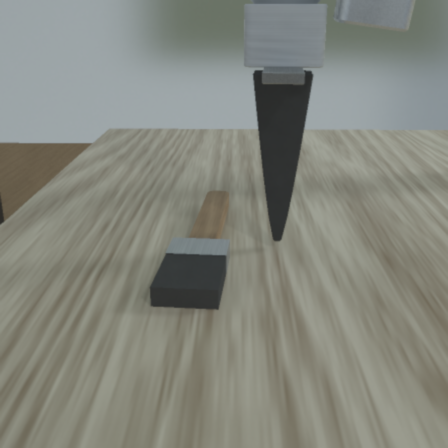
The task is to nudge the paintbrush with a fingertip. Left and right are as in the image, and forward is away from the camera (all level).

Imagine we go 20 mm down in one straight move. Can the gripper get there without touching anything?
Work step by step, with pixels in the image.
Path of the gripper's tip: (277, 239) to (276, 266)
Height above the table: 6 mm to -14 mm
After 7 mm, a finger hits the table at (278, 250).
Answer: No.
